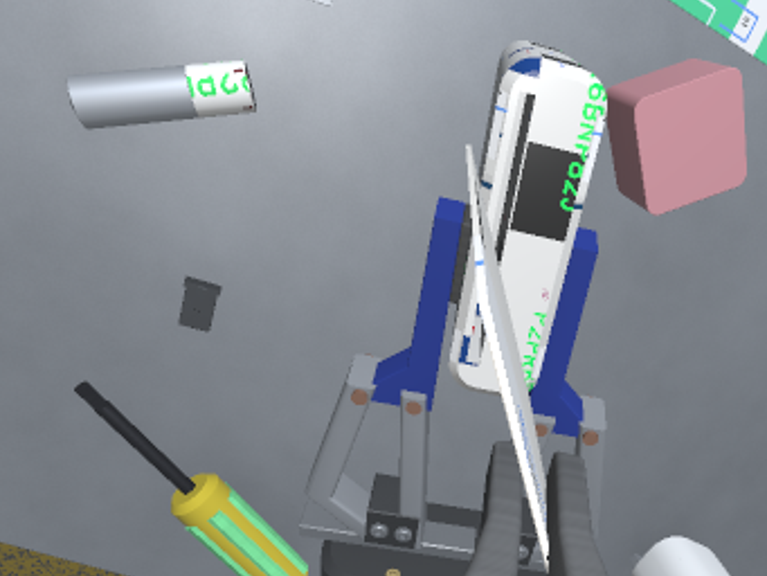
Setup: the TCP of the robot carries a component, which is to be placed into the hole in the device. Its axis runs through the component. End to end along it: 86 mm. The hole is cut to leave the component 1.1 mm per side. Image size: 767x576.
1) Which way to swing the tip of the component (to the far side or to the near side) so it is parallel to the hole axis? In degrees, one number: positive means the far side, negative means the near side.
+1
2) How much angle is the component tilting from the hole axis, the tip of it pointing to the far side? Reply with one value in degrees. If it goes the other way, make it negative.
-1
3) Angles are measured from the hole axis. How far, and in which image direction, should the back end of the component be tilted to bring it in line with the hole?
3° to the left
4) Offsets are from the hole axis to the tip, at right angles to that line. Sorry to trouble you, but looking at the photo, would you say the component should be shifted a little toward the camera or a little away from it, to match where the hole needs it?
toward
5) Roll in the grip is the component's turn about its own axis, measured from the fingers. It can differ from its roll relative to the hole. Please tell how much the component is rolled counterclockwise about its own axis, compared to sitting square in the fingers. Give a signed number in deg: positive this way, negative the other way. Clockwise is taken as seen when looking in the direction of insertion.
+25
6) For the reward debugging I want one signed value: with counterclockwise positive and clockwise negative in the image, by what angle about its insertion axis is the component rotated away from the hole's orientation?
25°
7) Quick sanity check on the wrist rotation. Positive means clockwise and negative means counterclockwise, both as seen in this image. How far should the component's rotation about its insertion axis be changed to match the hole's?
25°
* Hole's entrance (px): [497, 241]
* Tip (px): [500, 283]
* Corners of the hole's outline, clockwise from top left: [519, 91], [535, 95], [479, 364], [465, 361]
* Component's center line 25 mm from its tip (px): [508, 329]
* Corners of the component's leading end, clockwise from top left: [467, 153], [472, 152], [528, 391], [524, 392]
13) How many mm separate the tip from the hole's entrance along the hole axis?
Unclear when looking along the axis: roughly 1 to 19 mm. A side view would help.
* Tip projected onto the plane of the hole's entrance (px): [500, 273]
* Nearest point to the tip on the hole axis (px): [497, 250]
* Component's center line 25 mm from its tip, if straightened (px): [501, 327]
